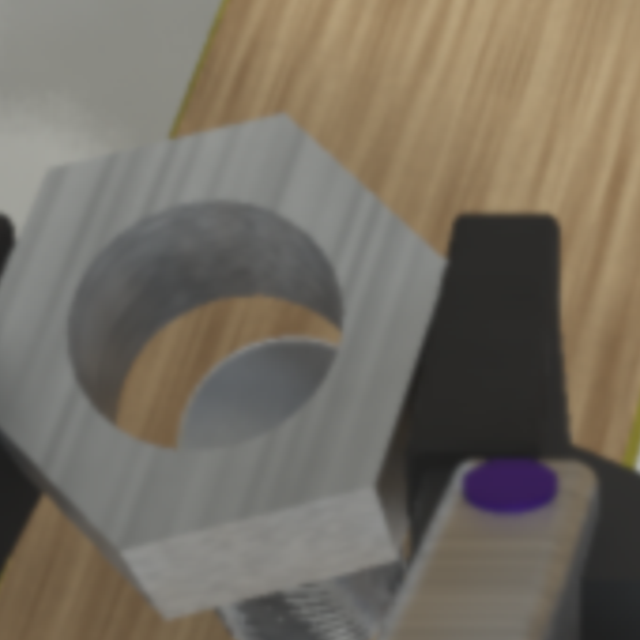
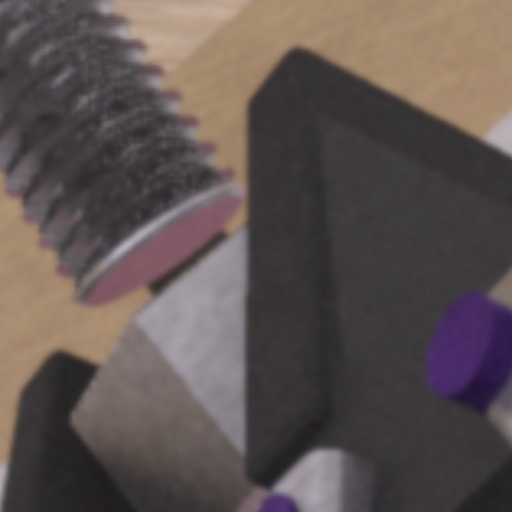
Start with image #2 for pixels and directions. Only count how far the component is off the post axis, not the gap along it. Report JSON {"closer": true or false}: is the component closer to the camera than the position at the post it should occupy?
{"closer": true}
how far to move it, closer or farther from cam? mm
farther, 1.9 mm
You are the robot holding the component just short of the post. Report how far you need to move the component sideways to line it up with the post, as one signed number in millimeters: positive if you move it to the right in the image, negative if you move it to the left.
-2.2 mm
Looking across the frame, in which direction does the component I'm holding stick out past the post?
To the right.
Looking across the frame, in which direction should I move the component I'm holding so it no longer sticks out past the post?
To the left.
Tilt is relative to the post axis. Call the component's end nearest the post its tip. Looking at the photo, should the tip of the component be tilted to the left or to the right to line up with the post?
To the right.
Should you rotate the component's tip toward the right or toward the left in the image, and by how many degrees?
Toward the right, 5°
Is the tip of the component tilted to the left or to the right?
The tip is tilted to the left.
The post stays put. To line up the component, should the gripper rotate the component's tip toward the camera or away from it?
Rotate the tip 3° toward the camera.
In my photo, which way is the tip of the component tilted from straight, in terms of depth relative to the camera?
Away from the camera
